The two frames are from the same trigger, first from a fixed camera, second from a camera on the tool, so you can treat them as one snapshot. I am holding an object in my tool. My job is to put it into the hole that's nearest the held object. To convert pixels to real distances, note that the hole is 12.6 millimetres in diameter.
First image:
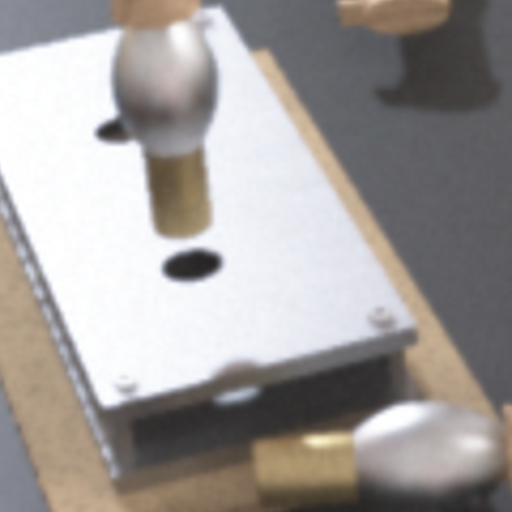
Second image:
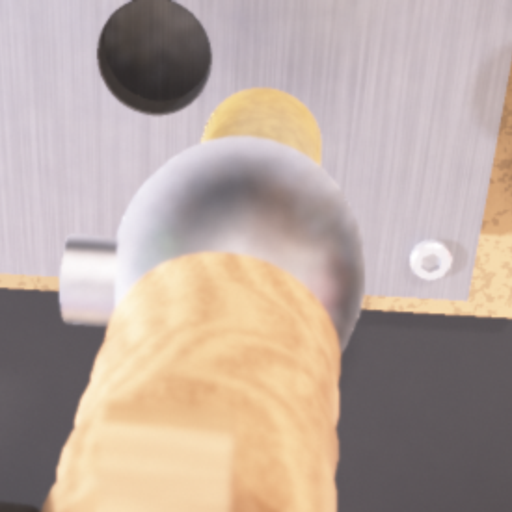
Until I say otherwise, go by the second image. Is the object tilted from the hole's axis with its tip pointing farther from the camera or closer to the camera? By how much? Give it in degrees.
0.7° farther

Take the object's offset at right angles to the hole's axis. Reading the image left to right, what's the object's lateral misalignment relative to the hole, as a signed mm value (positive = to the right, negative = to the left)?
+13 mm

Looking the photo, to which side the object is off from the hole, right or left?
Right

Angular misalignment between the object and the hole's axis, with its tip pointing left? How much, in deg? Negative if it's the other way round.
-2.4
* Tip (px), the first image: (182, 225)
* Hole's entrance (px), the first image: (192, 265)
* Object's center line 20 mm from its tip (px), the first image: (171, 133)
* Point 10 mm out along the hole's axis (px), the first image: (186, 222)
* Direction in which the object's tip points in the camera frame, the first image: [0.10, 0.94, 0.34]
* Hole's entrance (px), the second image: (154, 58)
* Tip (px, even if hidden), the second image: (262, 147)
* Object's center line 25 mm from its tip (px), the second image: (243, 245)
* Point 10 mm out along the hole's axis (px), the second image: (145, 86)
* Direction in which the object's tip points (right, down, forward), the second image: [0.10, -0.60, 0.79]
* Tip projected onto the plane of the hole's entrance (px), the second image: (266, 92)
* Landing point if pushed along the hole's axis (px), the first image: (193, 301)

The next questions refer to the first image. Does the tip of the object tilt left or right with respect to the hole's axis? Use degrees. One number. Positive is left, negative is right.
0.6
